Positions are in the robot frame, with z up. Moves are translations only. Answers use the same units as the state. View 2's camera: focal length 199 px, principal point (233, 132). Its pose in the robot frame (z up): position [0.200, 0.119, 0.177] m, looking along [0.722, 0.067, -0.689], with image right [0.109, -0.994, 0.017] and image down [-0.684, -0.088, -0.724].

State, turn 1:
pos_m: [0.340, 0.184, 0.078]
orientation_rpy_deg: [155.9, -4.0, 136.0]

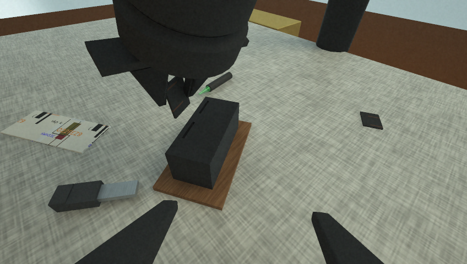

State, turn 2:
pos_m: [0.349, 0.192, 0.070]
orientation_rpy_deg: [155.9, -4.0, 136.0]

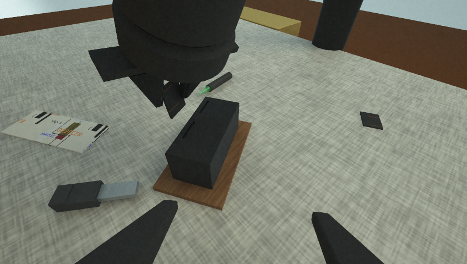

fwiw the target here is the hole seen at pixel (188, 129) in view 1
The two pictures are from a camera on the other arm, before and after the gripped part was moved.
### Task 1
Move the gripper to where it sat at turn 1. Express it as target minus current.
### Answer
[-0.009, -0.008, 0.008]
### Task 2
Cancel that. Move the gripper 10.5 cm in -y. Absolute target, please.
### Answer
[0.349, 0.087, 0.070]
